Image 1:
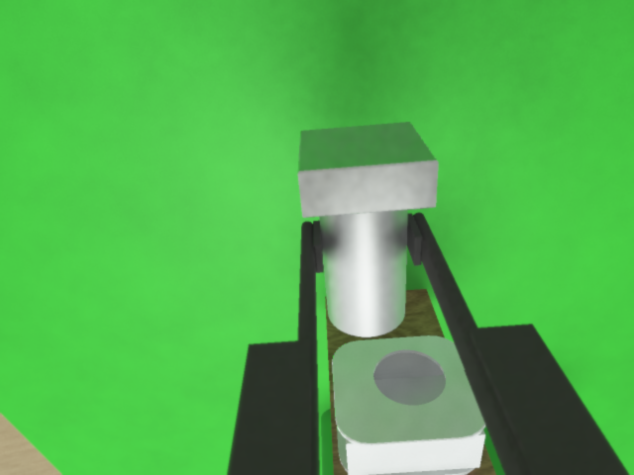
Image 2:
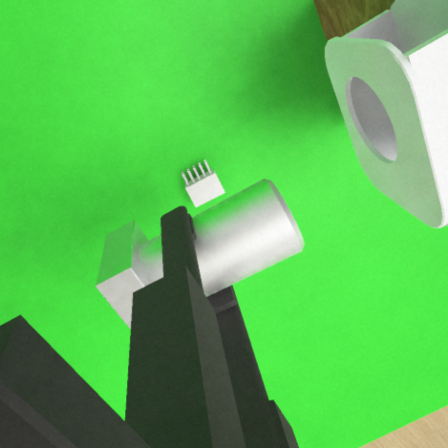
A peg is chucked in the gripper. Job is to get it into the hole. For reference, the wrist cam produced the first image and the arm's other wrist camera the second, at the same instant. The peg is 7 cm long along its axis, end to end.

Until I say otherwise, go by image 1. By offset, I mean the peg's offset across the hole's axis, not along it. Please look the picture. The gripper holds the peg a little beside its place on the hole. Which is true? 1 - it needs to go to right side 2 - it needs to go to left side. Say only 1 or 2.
1

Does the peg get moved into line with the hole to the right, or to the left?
right
